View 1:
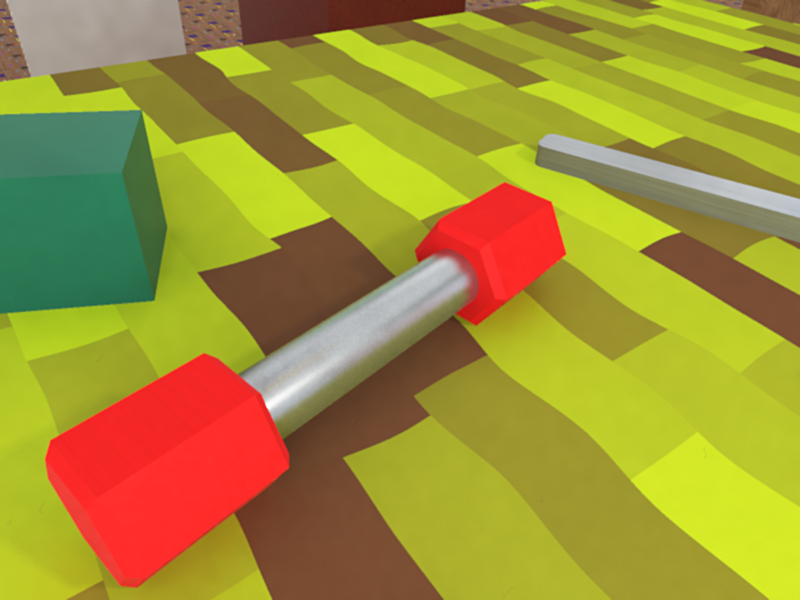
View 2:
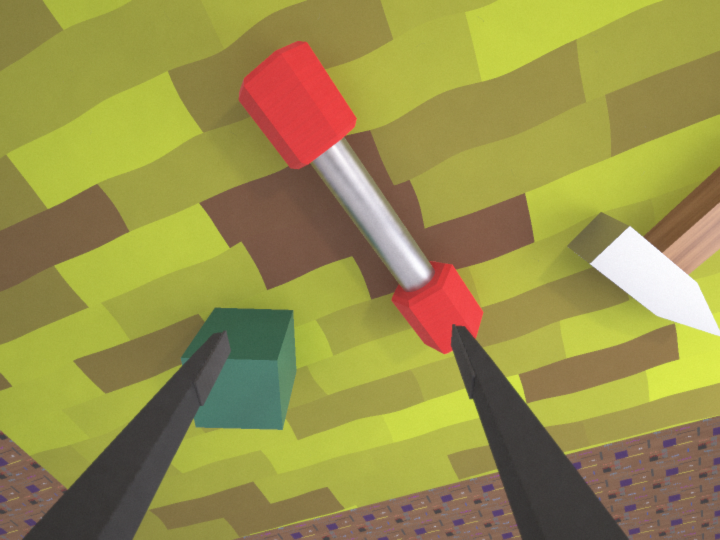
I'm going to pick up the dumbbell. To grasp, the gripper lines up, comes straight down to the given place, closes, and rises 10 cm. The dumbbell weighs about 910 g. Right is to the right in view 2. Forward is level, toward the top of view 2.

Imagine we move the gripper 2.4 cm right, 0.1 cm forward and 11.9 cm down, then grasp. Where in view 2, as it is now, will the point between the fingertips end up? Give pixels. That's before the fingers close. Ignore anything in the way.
(389, 219)

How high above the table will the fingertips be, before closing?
2.2 cm

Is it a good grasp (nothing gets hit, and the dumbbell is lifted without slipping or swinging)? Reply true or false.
false

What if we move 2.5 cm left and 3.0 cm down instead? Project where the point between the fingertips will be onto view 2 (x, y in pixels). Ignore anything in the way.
(278, 292)

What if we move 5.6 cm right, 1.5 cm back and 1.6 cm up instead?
(528, 412)

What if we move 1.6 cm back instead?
(340, 376)

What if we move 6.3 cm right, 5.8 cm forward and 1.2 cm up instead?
(612, 156)

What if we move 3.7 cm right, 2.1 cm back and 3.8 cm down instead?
(430, 326)

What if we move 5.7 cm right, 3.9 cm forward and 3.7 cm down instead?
(500, 189)

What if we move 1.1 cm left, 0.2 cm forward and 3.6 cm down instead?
(316, 281)

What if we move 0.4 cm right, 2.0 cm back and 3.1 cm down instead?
(353, 333)
